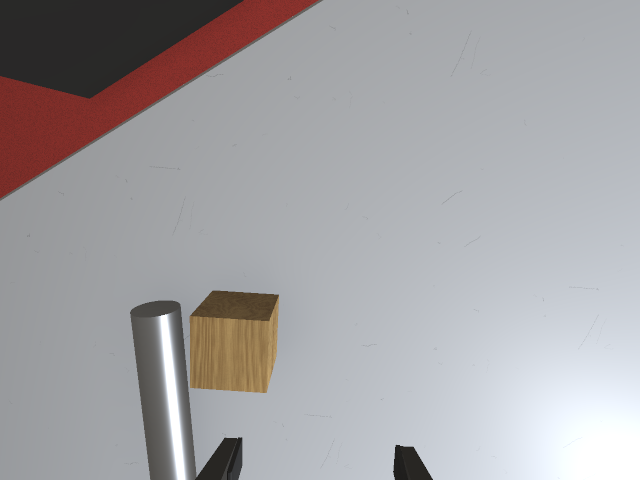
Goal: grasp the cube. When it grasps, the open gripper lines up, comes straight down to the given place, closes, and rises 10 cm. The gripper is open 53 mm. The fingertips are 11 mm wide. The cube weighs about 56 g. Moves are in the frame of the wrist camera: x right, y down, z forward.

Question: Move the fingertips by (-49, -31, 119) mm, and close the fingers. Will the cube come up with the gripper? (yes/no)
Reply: yes

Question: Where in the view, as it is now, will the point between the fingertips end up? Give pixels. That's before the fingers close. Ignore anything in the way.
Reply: (243, 308)
